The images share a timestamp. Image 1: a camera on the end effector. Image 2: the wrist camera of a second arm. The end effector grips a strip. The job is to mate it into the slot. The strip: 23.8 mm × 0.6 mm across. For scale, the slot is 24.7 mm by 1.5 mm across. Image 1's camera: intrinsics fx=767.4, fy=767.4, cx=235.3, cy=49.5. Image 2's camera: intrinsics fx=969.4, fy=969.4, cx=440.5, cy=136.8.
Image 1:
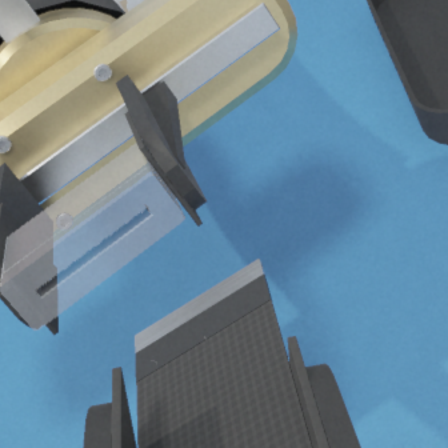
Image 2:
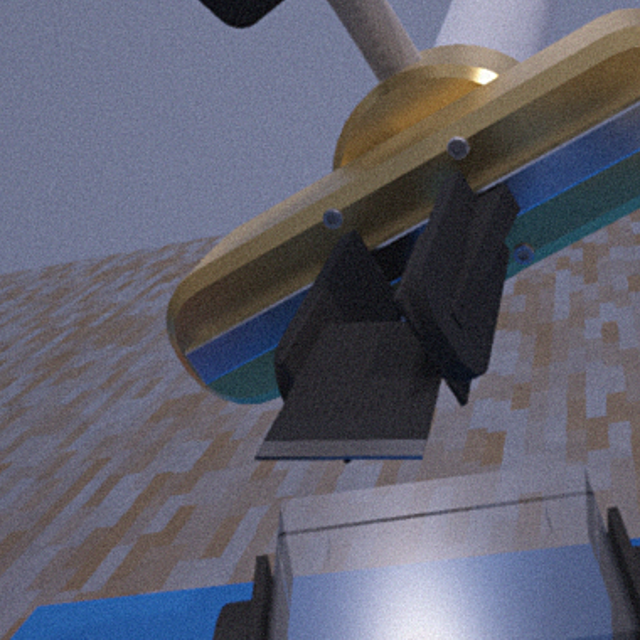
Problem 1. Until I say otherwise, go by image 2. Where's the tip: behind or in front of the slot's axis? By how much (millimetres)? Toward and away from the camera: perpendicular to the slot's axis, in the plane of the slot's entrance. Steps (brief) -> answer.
Image 2: tip at x=337, y=458, slot at x=437, y=519
Image 1: tip at x=197, y=298, slot at x=94, y=252
Let g be the gap along the axis, d the offset away from image 2's camera, and s the offset to the right in image 2
s ≈ -12.1 mm
In image 2 it looks 9.6 mm out along the axis: 0.66 g - 0.75 d - 0.06 s = 9.6
In image 1 it looks 10.0 mm out along the axis: 0.39 g + 0.77 d + 0.5 s = 10.0
Solving: g = 23.6 mm, d = 8.9 mm
=> behind, 8.9 mm
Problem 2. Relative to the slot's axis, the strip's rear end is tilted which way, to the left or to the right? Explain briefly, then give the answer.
Tip at x=337, y=458
30 mm back along its center line: x=377, y=357
If it were straight, that would be at x=340, y=341
The difference has a component of 36.1 px to the right
At about 5.99 px/mm, that's 36.1 / 5.99 = 6.0 mm
Its rear end leans asin(6.0 / 30) = 12° that way, so its tip points to the left
=> right
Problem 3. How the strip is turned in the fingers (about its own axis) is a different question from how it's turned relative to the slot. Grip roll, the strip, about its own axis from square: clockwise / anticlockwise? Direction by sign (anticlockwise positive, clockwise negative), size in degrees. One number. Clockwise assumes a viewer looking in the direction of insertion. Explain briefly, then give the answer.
Across its tip, its midline runs from x=257, y=458 to x=419, y=457
Square in the fingers, that would run from x=270, y=491 to x=407, y=423
So it's rolled about 27° anticlockwise
=> 27
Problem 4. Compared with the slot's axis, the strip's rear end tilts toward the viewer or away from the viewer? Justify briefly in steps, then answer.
Tip at x=337, y=458
30 mm back along its center line: x=377, y=357
If it were straight, that would be at x=340, y=341
The difference has a component of 15.7 px away from the viewer
At about 5.17 px/mm, that's 15.7 / 5.17 = 3.0 mm
Its rear end leans asin(3.0 / 30) = 6° that way, so its tip points toward the viewer
=> away
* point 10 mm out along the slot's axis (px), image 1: x=97, y=276
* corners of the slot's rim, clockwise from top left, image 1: x=36, y=291, x=146, y=209, x=151, y=215, x=41, y=297
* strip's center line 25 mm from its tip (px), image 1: x=215, y=423
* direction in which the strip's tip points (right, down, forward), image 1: [-0.14, -0.35, 0.93]
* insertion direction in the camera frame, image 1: [-0.23, -0.14, 0.96]
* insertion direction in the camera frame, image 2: [0.09, 0.34, -0.94]
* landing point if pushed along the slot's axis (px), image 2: x=335, y=588
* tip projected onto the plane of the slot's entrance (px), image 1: x=174, y=242
